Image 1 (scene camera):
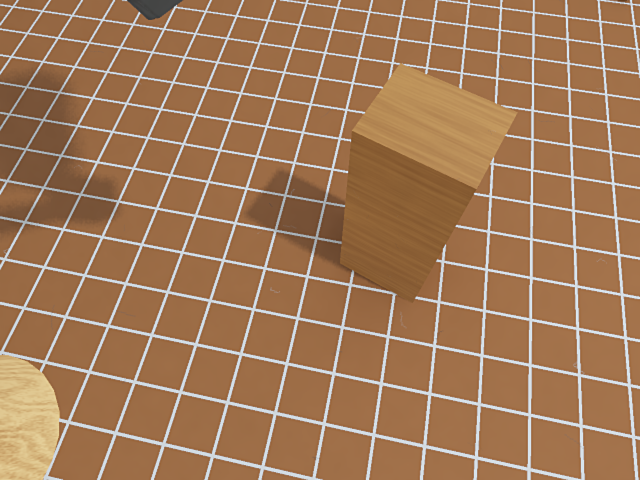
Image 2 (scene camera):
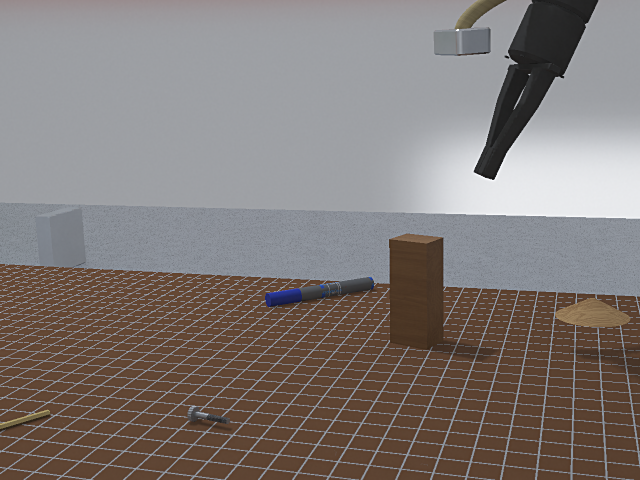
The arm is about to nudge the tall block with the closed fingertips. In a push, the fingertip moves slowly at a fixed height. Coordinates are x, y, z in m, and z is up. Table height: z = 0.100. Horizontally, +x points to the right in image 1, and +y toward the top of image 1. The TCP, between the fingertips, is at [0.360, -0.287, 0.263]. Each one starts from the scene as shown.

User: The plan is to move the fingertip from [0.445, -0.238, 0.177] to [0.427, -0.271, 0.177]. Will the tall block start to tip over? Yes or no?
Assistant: Yes

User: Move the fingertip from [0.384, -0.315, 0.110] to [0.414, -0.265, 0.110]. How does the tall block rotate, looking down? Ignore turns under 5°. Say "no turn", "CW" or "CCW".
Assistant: CW

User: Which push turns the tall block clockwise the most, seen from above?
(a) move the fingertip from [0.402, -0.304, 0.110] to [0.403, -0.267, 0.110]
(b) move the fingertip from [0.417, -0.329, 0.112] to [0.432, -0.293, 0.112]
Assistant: (a)
